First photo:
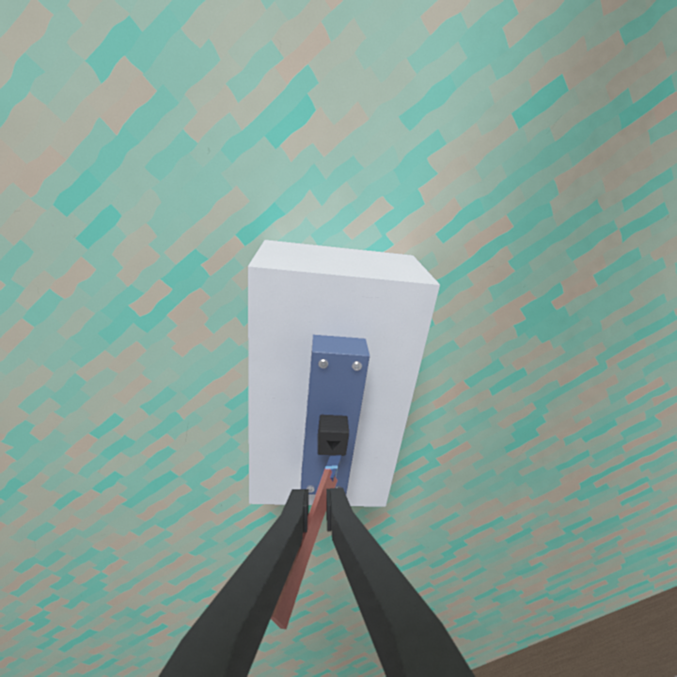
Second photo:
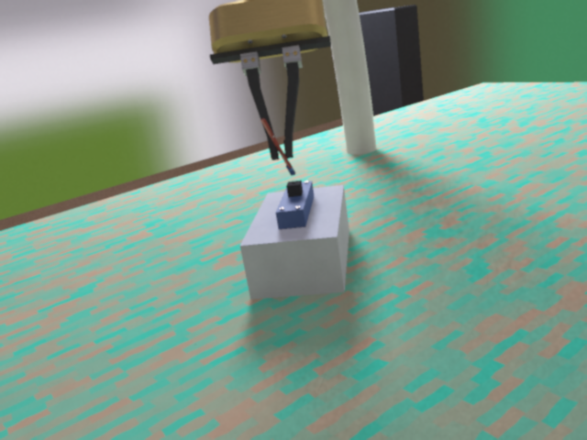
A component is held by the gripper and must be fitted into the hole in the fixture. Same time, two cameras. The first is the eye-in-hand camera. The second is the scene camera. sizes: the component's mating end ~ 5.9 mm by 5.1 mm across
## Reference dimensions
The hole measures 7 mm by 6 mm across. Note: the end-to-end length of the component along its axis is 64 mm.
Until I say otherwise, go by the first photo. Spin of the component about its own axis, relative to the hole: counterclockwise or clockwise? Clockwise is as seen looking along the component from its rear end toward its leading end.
Counterclockwise

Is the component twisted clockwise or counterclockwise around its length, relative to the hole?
Counterclockwise

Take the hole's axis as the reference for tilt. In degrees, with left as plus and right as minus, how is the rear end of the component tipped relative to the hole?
+20°

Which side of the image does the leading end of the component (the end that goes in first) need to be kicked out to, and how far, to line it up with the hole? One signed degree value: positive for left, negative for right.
20°

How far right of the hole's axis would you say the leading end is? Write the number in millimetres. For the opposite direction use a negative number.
1.5

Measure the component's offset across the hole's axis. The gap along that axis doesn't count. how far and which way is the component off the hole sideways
1.5 mm right

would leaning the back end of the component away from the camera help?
no

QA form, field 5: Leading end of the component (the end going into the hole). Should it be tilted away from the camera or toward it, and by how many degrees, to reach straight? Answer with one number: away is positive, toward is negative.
6°

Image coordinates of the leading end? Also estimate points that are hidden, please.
(337, 458)

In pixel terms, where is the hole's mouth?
(333, 444)

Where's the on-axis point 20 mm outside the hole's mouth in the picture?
(334, 477)

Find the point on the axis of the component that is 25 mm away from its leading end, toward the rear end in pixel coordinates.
(318, 508)

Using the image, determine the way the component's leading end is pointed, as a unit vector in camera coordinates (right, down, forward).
[0.27, -0.53, 0.80]

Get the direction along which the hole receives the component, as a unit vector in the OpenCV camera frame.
[-0.07, -0.46, 0.89]

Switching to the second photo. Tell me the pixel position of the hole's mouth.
(293, 182)

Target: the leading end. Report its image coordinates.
(294, 174)

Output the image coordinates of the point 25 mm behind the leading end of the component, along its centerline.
(282, 153)

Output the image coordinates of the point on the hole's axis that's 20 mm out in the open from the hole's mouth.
(290, 163)

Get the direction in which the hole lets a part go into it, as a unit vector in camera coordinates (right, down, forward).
[0.15, 0.93, 0.33]

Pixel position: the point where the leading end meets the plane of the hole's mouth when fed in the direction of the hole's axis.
(295, 182)

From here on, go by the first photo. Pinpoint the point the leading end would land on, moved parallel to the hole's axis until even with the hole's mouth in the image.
(336, 444)

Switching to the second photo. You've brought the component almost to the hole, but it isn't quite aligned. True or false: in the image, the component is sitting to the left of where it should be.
False

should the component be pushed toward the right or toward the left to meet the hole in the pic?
toward the left
